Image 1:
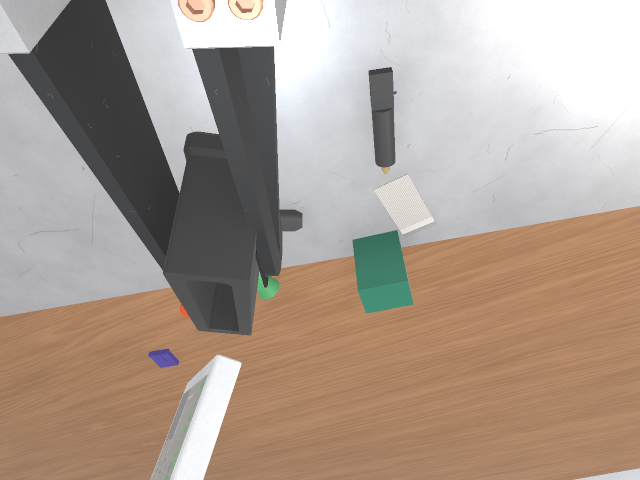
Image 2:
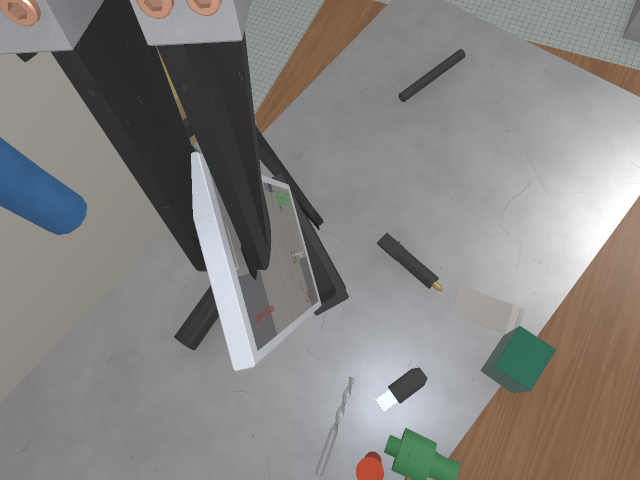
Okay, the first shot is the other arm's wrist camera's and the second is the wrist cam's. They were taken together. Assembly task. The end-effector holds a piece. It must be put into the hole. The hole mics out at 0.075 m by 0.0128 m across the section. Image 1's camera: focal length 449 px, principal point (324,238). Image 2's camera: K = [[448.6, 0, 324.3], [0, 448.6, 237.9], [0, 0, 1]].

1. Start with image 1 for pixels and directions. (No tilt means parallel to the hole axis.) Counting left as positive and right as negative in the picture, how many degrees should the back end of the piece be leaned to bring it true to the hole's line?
-12°
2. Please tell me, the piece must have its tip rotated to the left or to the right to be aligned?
To the left.
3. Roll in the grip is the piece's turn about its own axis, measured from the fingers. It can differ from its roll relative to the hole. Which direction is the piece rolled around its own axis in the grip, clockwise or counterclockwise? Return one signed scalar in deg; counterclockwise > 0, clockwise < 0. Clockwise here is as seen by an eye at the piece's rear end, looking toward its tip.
+14
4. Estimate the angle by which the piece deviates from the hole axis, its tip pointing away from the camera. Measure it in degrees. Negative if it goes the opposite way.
+5
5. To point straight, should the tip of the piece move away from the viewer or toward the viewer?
toward
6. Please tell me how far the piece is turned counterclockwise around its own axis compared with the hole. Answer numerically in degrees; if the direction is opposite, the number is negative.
-13
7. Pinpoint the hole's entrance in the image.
(217,311)
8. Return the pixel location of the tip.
(209,374)
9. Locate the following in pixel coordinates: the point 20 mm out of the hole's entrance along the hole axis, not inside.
(208,369)
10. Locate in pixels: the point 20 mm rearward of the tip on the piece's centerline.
(187,436)
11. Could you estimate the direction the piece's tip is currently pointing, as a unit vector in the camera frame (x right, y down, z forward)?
[0.23, -0.84, 0.49]
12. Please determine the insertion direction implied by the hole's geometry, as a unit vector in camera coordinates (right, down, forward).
[0.06, -0.92, 0.38]
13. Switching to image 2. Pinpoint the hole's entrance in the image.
(298,244)
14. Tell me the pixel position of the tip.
(299,246)
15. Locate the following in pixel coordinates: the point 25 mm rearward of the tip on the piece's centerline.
(287,248)
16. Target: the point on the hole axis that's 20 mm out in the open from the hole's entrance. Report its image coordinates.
(297,246)
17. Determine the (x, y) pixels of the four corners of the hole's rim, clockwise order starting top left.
(258,194), (277,184), (338,294), (319,304)
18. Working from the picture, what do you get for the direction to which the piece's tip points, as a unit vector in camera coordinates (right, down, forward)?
[0.18, -0.02, 0.98]
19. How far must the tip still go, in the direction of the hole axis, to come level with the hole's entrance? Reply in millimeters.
21 mm
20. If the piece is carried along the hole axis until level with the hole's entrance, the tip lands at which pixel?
(299,245)
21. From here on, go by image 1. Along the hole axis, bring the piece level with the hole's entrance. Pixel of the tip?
(219,312)
